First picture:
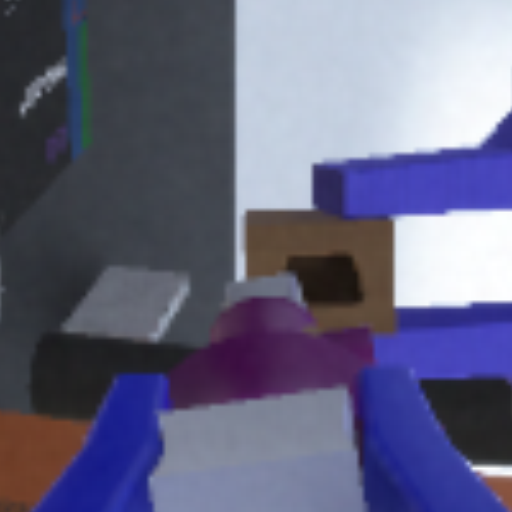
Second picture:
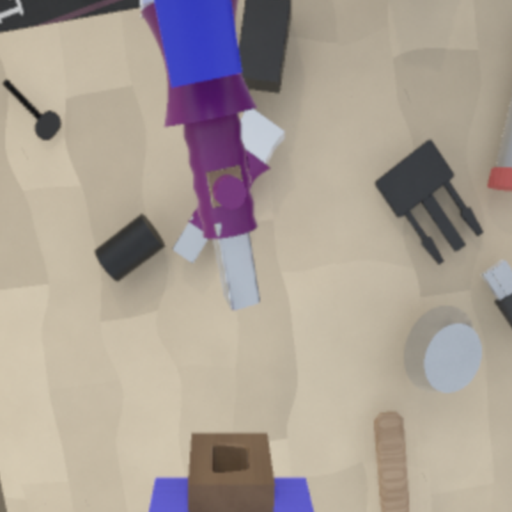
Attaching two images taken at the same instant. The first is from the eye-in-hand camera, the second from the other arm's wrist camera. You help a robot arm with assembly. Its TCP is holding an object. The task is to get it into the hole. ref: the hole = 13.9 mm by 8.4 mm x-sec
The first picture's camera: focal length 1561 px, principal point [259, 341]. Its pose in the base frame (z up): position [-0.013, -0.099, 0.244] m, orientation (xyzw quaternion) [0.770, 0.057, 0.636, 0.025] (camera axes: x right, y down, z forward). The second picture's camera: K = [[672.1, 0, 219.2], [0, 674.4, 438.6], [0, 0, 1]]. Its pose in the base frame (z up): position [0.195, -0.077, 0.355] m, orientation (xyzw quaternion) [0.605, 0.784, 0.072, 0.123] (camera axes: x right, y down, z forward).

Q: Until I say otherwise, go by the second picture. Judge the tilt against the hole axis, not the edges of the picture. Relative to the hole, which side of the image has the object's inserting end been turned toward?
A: Right
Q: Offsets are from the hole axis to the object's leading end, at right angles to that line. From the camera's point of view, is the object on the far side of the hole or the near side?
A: The far side
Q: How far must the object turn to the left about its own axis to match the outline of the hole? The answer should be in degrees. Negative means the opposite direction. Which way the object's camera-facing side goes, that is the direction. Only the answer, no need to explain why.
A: 7
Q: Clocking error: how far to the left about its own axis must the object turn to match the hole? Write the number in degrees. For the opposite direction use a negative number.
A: 7
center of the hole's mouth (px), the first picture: [320, 280]
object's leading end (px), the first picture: [263, 299]
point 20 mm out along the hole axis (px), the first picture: [325, 299]
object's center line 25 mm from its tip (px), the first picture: [264, 364]
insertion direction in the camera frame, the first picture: [0.00, -0.18, 0.98]
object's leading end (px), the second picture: [242, 300]
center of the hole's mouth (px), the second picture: [230, 456]
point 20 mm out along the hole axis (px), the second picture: [230, 377]
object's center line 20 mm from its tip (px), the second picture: [226, 209]
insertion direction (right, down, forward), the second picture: [0.00, 0.89, 0.46]
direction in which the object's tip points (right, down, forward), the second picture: [0.18, 0.87, 0.45]
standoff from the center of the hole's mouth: 34.7 mm
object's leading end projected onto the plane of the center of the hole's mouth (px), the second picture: [240, 438]
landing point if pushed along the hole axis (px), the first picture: [263, 266]
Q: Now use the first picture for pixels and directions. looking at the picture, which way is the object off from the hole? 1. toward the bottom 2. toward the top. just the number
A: 2
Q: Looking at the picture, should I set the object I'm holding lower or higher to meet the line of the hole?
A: lower
